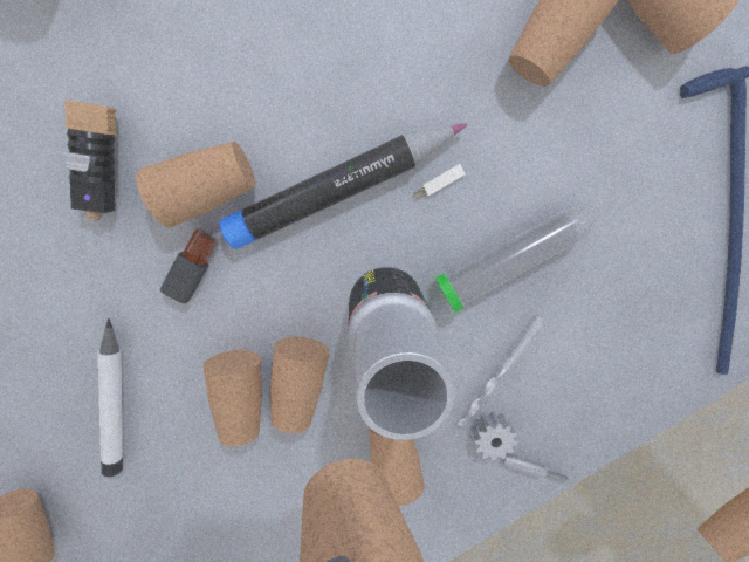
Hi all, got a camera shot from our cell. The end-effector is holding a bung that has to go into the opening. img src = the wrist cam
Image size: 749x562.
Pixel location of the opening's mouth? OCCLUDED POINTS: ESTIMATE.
[405, 398]
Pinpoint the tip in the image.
[345, 490]
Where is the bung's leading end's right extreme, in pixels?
[385, 481]
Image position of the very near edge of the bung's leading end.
[341, 460]
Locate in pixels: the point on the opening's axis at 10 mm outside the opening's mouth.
[409, 415]
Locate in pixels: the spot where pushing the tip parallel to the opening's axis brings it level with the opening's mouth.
[347, 420]
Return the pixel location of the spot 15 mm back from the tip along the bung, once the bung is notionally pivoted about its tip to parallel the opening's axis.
[343, 537]
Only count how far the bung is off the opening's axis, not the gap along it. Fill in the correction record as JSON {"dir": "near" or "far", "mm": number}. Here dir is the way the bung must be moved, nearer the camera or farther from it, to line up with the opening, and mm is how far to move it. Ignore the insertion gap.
{"dir": "near", "mm": 6.5}
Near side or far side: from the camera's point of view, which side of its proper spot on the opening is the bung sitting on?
Far side
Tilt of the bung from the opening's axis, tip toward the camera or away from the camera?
Toward
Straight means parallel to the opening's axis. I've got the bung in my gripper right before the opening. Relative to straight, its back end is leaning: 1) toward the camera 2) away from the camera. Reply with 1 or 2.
2
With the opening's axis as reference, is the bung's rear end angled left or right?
Right
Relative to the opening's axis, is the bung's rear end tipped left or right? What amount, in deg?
Right, 10°
